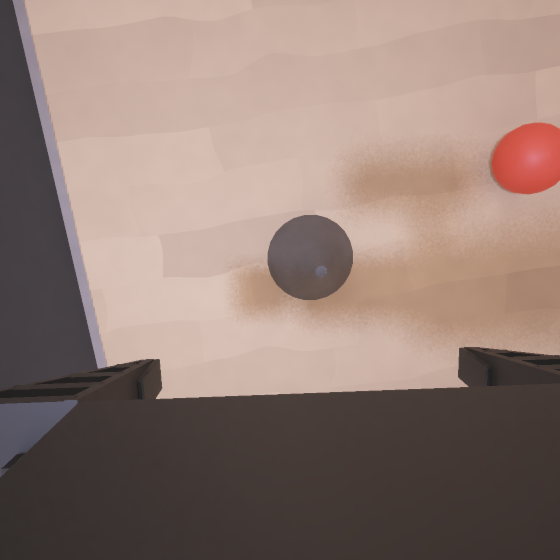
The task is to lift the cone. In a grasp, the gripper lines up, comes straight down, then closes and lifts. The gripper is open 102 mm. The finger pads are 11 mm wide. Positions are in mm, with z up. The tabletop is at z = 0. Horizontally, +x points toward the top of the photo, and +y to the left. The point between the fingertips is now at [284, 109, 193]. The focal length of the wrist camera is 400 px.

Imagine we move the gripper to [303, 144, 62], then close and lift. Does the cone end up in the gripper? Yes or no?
No

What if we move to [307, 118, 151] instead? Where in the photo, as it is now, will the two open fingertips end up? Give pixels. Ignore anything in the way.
[165, 286] and [396, 277]

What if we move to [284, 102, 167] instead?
[196, 348] and [445, 338]

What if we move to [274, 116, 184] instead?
[150, 390] and [426, 379]

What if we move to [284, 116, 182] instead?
[149, 362] and [424, 351]
